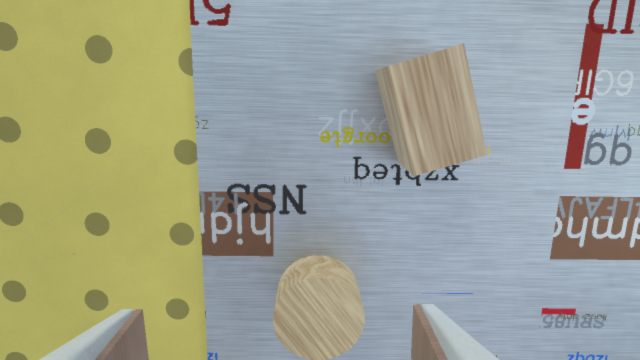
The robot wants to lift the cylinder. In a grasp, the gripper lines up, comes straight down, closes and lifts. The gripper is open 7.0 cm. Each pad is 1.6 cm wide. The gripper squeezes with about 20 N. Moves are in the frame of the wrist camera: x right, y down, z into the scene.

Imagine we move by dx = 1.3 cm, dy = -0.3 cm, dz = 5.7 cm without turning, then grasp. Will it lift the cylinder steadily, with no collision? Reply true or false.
true

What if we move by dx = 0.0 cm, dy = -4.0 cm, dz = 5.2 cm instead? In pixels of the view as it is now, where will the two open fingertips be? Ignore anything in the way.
(204, 181) and (381, 179)

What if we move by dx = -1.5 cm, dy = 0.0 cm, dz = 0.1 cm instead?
(92, 333) and (354, 328)

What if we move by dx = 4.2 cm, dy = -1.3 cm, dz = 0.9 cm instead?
(306, 276) and (548, 272)

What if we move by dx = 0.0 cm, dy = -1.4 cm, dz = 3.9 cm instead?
(192, 254) and (387, 251)
